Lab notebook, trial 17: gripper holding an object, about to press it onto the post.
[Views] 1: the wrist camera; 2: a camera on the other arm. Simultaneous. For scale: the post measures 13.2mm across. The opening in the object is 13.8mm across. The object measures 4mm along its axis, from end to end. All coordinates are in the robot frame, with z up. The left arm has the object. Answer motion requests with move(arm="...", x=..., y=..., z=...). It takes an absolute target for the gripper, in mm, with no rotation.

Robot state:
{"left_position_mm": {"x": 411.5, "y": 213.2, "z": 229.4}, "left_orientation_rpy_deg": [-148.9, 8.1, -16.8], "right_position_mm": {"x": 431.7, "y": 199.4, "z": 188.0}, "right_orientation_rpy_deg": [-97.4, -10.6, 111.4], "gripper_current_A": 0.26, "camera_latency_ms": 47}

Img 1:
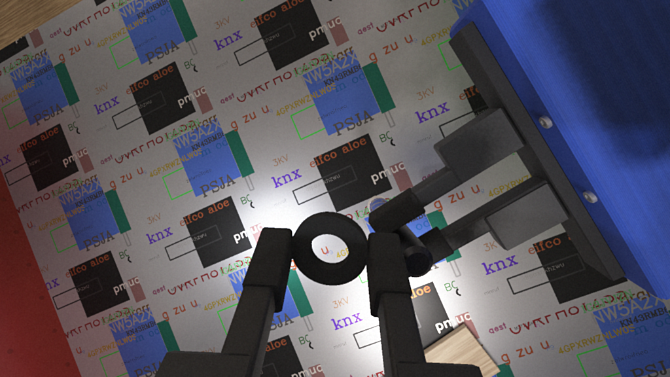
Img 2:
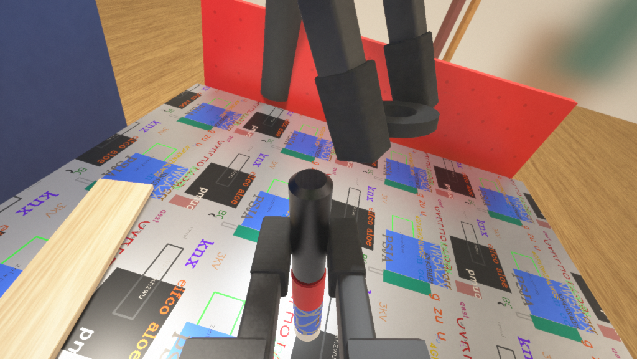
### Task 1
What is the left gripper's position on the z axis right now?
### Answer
229.4

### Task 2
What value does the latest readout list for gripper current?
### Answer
0.26 A

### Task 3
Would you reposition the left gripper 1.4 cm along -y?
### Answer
move(arm="left", x=411.5, y=199.2, z=229.4)
